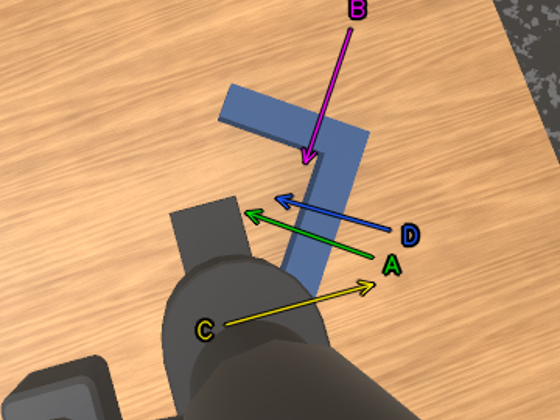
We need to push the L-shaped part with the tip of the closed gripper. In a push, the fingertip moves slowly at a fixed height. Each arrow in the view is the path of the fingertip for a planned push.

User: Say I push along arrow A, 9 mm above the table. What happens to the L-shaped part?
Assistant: It slides, and turns clockwise by about 45° (seen from above).
